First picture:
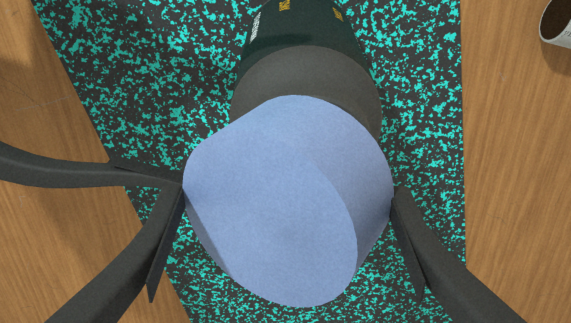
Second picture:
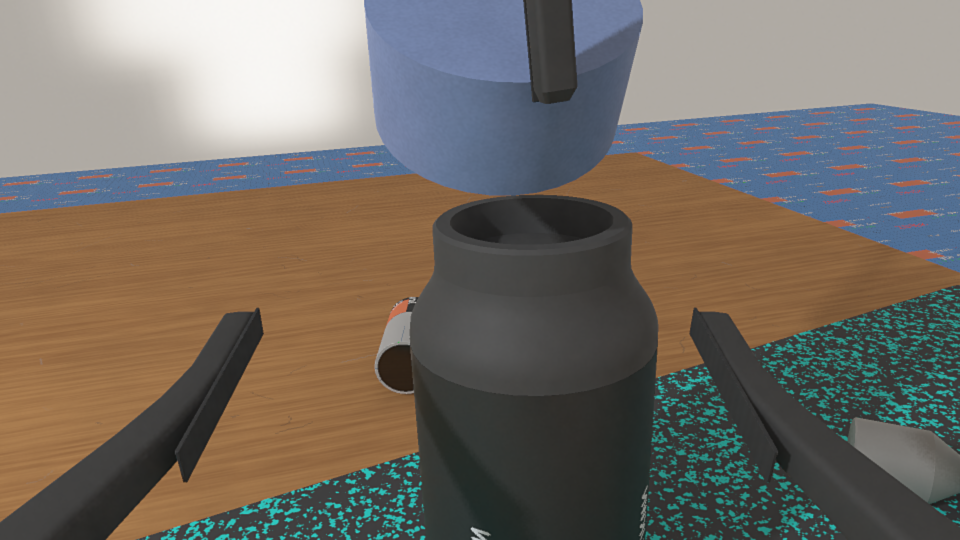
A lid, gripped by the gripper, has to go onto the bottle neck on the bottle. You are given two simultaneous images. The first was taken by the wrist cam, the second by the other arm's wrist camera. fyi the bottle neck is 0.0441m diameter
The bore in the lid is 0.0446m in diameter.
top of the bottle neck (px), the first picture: (308, 157)
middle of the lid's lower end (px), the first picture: (308, 178)
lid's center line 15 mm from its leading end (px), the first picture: (282, 204)
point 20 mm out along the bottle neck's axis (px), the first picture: (310, 192)
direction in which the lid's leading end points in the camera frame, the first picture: [0.50, -0.43, 0.75]
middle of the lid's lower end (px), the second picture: (495, 112)
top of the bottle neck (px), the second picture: (531, 218)
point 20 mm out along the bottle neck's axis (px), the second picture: (530, 127)
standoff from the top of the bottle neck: 2.38 cm
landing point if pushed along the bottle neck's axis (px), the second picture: (498, 223)
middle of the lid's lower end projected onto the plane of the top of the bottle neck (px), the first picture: (305, 136)
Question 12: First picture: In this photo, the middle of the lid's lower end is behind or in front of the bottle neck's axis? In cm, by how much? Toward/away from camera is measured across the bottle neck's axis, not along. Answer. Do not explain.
0.77 cm in front
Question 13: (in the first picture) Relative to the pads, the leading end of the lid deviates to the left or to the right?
right
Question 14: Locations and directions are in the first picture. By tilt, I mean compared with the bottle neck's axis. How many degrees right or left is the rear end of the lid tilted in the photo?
30° left.
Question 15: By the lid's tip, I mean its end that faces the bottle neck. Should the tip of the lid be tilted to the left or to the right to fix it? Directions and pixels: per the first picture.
The tip should be tilted to the left.
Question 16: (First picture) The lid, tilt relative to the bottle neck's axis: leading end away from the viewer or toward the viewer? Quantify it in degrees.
6° away
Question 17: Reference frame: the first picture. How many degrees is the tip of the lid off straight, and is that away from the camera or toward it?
6°, away from the camera
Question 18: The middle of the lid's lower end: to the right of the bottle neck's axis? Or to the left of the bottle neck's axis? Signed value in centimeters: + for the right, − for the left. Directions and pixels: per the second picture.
-0.71
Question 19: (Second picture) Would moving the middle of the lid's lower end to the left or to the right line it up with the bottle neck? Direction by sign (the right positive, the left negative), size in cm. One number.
0.71
